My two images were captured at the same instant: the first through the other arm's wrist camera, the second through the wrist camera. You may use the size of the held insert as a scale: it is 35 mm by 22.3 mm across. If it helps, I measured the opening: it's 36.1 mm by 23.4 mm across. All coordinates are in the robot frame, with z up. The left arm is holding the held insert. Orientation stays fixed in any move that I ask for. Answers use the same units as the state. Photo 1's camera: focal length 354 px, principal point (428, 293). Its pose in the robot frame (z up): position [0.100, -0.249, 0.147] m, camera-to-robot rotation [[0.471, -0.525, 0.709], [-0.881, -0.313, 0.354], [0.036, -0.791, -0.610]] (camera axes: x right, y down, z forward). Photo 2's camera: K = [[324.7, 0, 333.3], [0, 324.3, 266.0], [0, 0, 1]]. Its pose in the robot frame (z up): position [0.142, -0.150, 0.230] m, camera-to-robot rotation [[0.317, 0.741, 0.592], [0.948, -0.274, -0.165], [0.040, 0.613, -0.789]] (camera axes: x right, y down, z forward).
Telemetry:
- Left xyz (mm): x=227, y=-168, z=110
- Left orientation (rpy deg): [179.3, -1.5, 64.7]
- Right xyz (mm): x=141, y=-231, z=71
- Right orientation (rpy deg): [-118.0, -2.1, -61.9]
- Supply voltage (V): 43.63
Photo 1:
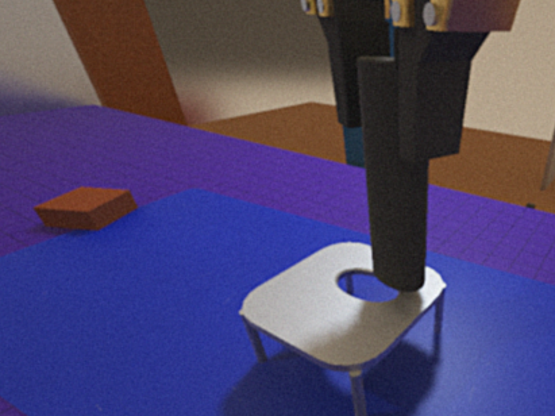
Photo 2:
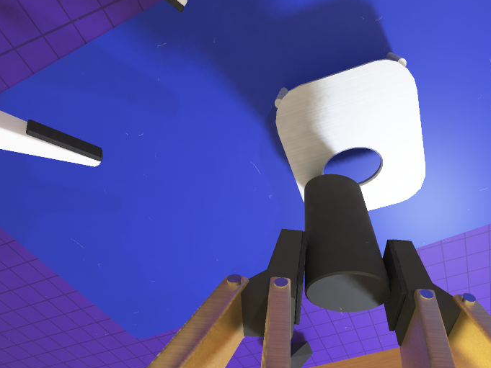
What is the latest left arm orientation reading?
[179.3, -1.5, 64.7]

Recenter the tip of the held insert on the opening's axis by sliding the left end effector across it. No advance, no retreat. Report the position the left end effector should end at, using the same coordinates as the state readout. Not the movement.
x=220, y=-153, z=110
